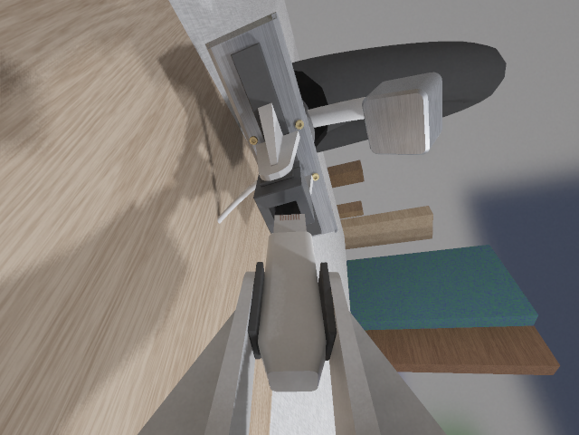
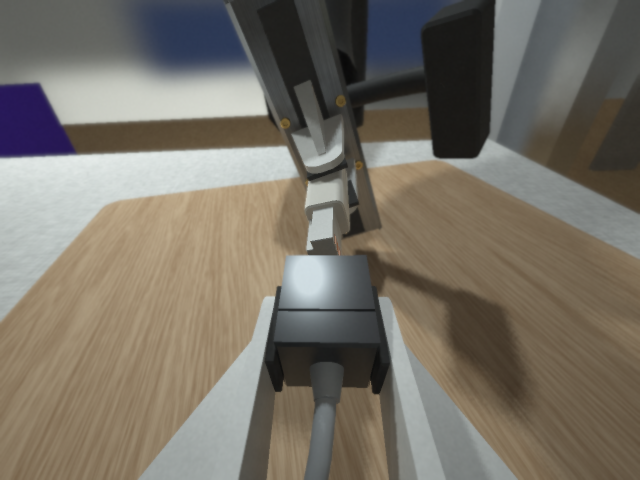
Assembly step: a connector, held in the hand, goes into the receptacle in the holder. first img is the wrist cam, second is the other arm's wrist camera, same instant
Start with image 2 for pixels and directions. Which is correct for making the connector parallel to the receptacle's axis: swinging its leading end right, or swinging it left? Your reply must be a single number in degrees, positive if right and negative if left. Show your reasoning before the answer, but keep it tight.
Leading end at (326, 253)
30 mm back along its center line: (328, 196)
If it were straight, that would be at (326, 197)
The difference has a component of 2.6 px right
At about 2.66 px/mm, that's 2.6 / 2.66 = 1.0 mm
Its back end leans asin(1.0 / 30) = 2° that way, so its leading end points left
=> 2
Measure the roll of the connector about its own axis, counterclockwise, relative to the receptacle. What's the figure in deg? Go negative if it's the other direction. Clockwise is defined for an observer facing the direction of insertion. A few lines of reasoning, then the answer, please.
Across its leading end, its midline runs from (312, 256) to (341, 251)
Matched to the receptacle, that would run from (311, 253) to (341, 254)
So it's rolled about 15° clockwise
=> -15
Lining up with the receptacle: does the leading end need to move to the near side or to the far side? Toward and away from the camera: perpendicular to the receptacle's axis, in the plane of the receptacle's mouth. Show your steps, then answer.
Image 2: leading end at (326, 253), receptacle at (326, 280)
Image 1: leading end at (290, 221), receptacle at (285, 211)
Let g be the gap along the axis, d the offset away from image 2's camera, and s the offset to the right in image 2
s ≈ 0.1 mm
In image 2 it looks 7.8 mm out along the axis: 0.77 g - 0.63 d = 7.8
In image 1 it looks 2.1 mm across the axis (right is positive): -0.94 d - 0.34 s = 2.1
Solving: g = 8.3 mm, d = -2.3 mm
=> far side
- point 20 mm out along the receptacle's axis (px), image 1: (284, 242)
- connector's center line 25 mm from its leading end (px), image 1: (291, 267)
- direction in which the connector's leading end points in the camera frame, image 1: [0.01, -0.55, 0.84]
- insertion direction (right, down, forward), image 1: [0.02, -0.58, 0.82]
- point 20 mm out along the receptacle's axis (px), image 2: (325, 233)
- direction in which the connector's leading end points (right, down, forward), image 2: [-0.06, 0.67, -0.74]
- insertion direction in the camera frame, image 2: [-0.03, 0.66, -0.75]
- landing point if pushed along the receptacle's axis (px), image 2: (326, 275)
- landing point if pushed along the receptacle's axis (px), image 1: (290, 209)
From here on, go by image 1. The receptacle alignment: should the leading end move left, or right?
left
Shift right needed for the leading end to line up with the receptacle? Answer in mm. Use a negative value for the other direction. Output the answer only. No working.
-2.1
